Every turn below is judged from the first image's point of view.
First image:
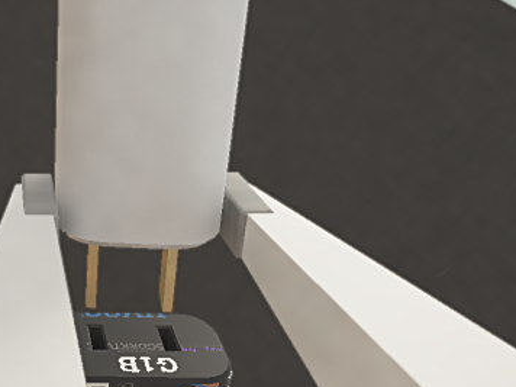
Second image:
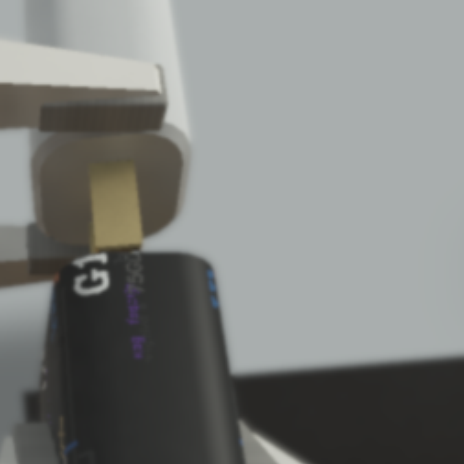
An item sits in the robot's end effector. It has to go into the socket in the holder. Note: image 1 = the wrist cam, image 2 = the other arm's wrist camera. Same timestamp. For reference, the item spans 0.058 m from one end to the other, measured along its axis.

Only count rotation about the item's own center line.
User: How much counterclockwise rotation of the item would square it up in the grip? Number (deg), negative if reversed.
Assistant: 7
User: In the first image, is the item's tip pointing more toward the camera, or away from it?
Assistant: away
